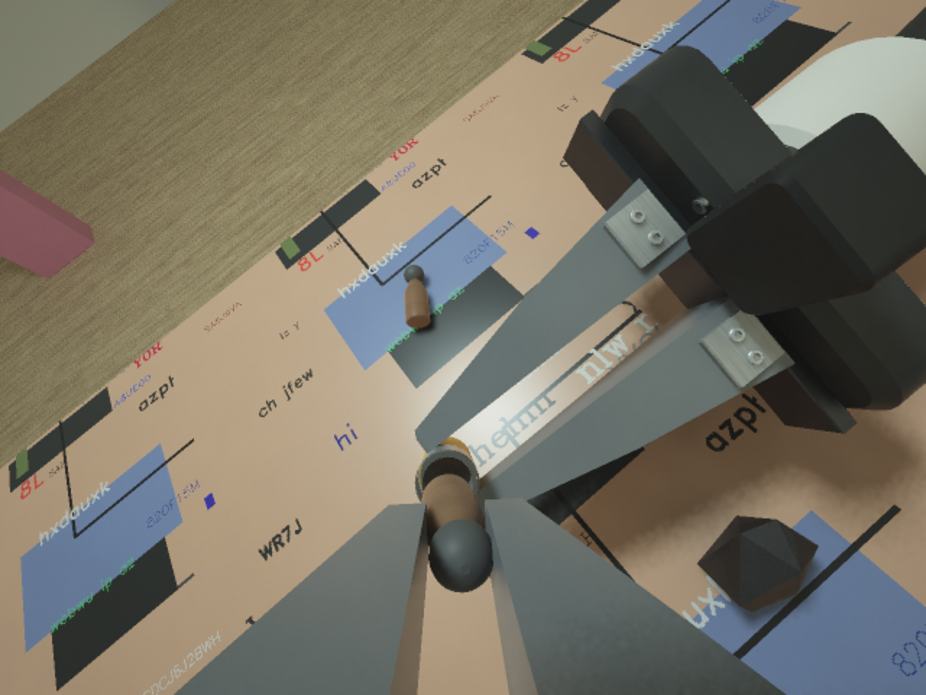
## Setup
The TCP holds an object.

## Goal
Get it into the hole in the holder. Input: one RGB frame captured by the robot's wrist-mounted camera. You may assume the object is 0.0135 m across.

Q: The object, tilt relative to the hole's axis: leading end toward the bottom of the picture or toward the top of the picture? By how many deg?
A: Up, 3.1°

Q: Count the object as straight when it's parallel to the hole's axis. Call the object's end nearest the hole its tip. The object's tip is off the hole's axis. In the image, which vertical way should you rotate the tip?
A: Down

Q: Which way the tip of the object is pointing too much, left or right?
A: It points too much to the left.

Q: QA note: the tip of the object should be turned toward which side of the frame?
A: Right

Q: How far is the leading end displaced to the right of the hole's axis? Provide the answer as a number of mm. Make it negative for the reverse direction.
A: +0.1

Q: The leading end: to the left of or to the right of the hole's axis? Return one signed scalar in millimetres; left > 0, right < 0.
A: -0.1
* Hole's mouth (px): (447, 483)
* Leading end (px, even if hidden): (447, 499)
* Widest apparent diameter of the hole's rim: 52 px
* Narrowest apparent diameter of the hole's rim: 50 px
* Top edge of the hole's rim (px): (447, 457)
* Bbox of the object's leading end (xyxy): [423, 475, 471, 524]
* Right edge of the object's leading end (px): (471, 499)
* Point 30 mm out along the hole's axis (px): (447, 513)
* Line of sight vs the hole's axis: 11.5°

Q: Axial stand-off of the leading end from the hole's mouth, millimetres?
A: Hard to tell when looking along the axis: roughly 0 to 12 mm. A look from the side would help.
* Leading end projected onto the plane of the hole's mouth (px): (447, 493)
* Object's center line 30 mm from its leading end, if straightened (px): (448, 539)
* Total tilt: 5.1°
